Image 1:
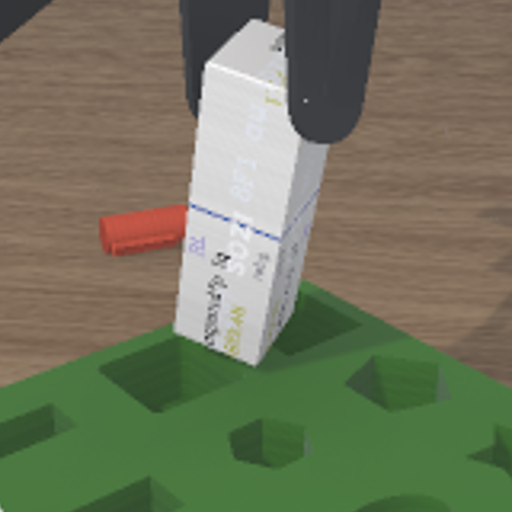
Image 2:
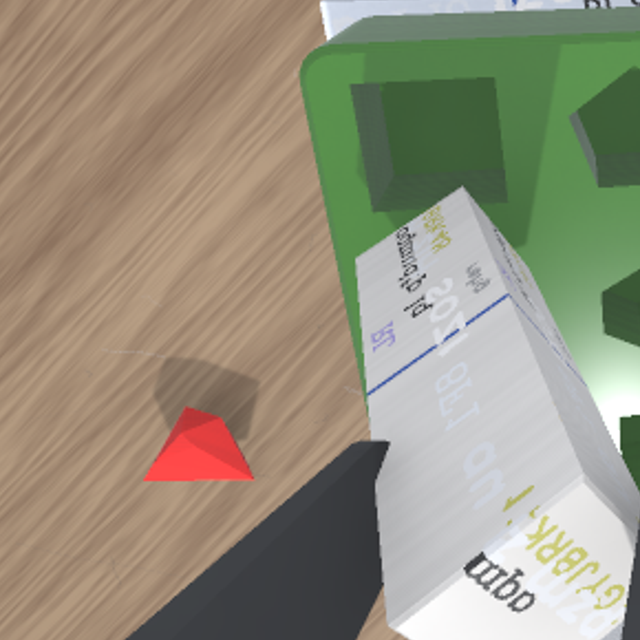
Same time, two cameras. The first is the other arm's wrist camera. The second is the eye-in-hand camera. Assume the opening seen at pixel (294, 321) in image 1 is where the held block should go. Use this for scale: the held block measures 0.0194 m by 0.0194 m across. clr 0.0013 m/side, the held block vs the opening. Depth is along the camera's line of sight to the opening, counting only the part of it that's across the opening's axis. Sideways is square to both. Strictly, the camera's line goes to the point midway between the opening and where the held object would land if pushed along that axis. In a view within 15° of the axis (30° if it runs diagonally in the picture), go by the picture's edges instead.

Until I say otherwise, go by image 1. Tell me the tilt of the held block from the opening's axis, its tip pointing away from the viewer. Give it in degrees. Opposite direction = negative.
14

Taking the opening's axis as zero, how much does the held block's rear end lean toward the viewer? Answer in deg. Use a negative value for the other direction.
14

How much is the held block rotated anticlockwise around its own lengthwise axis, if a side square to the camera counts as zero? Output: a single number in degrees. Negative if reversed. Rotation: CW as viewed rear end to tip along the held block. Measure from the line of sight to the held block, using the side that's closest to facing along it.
-19

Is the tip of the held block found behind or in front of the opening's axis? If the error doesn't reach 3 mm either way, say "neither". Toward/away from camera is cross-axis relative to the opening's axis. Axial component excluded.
in front

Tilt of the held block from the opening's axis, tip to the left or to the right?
left

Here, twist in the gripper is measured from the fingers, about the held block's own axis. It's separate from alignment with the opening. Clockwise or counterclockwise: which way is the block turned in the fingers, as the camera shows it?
counterclockwise

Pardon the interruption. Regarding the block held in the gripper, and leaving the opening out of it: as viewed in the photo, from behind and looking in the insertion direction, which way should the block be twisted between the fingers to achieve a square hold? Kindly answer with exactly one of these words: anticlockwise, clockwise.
clockwise

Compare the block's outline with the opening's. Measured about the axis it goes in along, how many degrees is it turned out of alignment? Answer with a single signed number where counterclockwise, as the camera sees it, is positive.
+27 degrees
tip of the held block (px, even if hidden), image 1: (234, 323)
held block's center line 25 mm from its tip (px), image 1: (249, 233)
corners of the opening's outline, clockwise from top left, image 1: (227, 318), (300, 290), (363, 325), (289, 356)
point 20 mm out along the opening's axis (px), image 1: (296, 242)
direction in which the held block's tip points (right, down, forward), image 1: [-0.11, 0.70, 0.71]
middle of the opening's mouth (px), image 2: (432, 146)
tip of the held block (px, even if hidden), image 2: (446, 261)
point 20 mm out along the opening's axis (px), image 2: (408, 194)
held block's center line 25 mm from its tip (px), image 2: (472, 348)
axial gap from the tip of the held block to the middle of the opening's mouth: 6.2 mm
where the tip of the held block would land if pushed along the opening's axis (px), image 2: (451, 244)
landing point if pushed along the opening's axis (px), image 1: (234, 348)

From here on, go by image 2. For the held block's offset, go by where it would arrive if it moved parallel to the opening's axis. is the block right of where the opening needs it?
yes

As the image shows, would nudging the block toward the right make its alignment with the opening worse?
Yes
